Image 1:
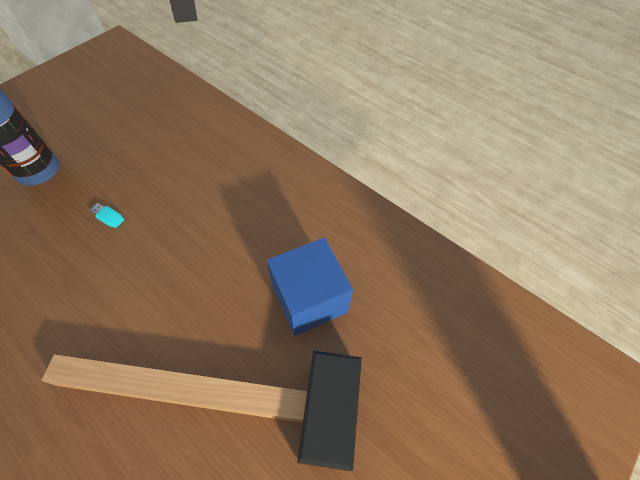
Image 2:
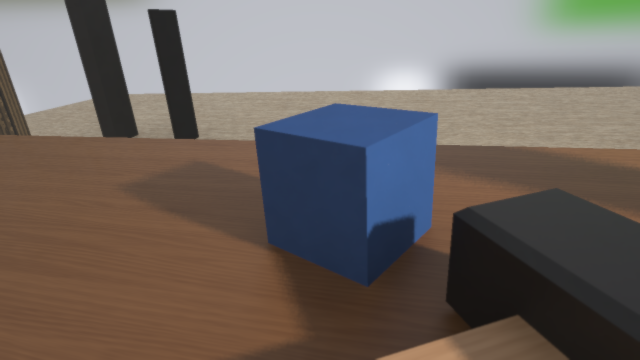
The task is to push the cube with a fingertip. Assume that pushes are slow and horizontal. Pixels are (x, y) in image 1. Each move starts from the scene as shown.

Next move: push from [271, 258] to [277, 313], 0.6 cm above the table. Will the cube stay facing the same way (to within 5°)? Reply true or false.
false

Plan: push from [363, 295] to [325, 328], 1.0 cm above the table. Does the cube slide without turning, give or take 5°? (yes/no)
no

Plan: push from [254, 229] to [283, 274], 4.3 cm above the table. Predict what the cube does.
It slides, and turns counterclockwise by about 10° (seen from above).

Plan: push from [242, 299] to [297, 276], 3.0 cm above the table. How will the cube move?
It slides, and turns clockwise by about 20° (seen from above).

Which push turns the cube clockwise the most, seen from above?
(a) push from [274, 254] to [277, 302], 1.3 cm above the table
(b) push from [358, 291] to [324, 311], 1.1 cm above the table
(b)
